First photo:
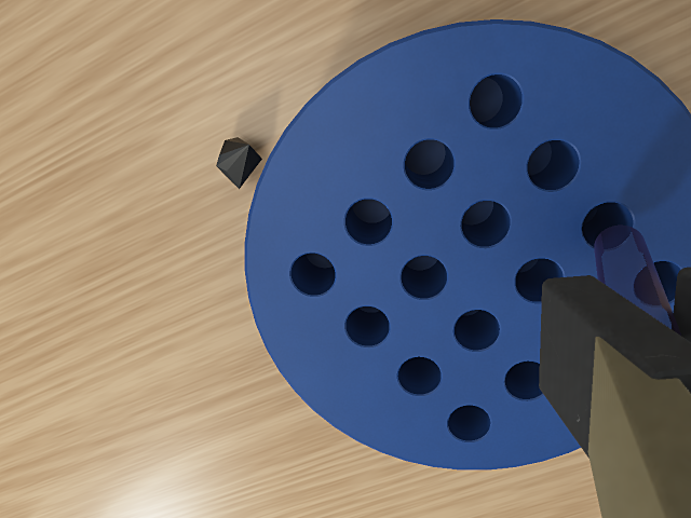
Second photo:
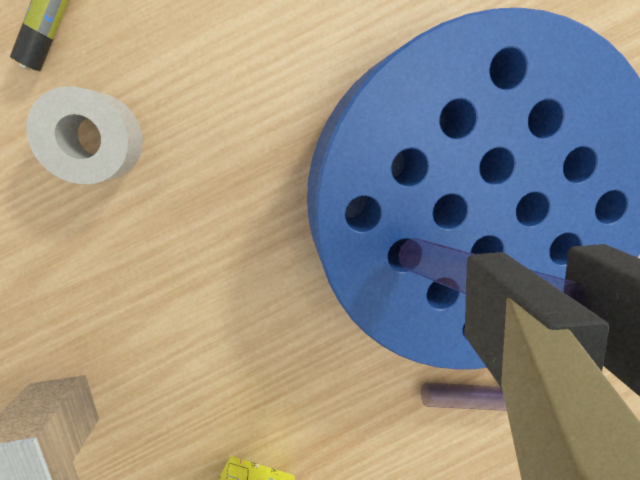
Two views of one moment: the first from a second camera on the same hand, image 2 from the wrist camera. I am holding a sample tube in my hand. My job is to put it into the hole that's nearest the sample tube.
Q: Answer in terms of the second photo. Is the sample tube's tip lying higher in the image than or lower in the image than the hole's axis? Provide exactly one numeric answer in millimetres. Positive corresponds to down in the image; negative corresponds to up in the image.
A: -3.5
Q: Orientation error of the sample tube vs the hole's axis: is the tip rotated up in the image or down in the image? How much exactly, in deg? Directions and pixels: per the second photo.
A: Down, 3.9 deg
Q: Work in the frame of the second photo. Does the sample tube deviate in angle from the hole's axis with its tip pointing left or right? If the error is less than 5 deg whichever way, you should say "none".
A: Left
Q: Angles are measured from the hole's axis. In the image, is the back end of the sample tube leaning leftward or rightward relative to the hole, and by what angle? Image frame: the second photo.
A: Rightward, 16.9°
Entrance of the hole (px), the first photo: (608, 226)
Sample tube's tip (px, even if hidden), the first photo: (619, 245)
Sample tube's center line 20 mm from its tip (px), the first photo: (625, 271)
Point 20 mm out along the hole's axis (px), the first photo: (637, 245)
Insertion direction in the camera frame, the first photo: [0.09, -0.31, 0.95]
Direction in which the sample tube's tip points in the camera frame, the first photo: [0.38, -0.35, 0.86]
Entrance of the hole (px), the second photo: (405, 255)
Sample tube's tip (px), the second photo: (411, 253)
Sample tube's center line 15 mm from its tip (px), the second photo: (437, 262)
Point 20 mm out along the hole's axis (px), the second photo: (422, 272)
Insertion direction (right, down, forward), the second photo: [-0.11, -0.26, 0.96]
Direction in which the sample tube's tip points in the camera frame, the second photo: [-0.40, -0.18, 0.90]
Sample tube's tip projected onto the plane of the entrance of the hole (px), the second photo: (404, 247)
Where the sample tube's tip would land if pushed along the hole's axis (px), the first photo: (607, 237)
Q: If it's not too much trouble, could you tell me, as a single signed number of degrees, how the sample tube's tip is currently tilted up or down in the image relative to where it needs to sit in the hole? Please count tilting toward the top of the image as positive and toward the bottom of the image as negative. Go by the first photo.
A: +3.9°
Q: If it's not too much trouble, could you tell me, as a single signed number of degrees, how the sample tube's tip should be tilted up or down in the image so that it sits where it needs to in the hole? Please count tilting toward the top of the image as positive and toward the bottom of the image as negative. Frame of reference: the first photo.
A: -3.9°
